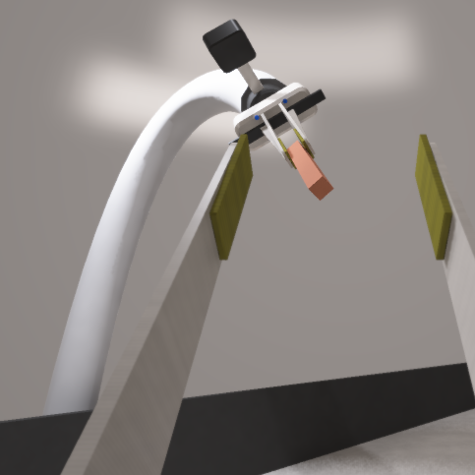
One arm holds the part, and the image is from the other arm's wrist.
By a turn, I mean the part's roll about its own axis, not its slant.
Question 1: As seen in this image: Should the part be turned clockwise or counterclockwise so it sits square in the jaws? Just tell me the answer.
clockwise
